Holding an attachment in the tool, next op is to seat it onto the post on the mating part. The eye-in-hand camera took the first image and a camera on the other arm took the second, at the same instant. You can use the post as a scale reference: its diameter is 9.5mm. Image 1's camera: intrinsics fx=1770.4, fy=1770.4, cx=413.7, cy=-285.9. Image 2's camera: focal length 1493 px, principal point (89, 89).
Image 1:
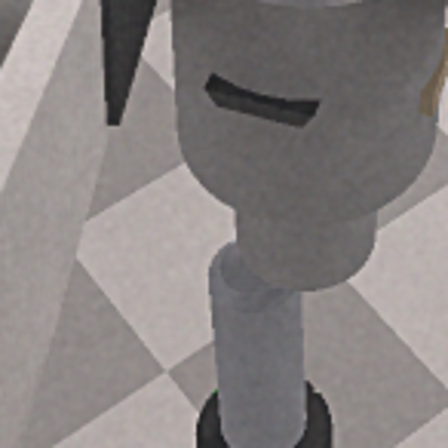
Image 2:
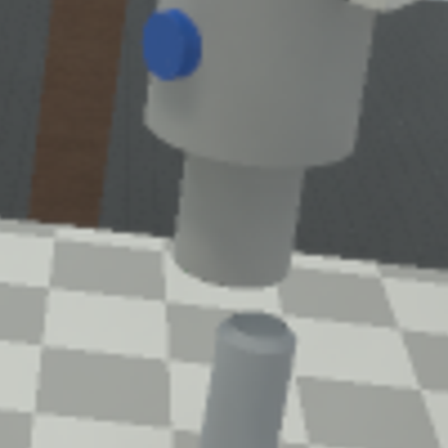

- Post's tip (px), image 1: (253, 265)
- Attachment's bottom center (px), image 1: (306, 232)
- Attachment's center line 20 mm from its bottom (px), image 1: (307, 99)
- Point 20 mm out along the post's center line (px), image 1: (245, 135)
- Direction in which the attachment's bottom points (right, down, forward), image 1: [-0.04, 0.80, 0.60]
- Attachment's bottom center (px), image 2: (230, 264)
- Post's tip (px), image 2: (259, 324)
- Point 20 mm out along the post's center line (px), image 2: (285, 170)
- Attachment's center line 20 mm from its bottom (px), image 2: (252, 107)
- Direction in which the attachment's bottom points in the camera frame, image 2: [-0.10, 0.95, 0.31]
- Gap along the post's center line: 5.7 mm
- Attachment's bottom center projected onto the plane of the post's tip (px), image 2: (223, 306)
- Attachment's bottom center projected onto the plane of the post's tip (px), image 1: (307, 267)

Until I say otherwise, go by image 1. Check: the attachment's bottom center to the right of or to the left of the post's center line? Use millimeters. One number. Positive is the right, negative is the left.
5.4

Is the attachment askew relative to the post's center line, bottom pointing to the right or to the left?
Left

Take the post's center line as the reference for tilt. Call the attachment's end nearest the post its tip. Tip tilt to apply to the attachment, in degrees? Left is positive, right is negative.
-2°

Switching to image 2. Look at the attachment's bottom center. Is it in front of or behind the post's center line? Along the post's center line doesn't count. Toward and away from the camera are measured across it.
Behind

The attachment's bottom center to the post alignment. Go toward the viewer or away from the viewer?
Toward

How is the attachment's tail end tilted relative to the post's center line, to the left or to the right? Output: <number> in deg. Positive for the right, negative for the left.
-1
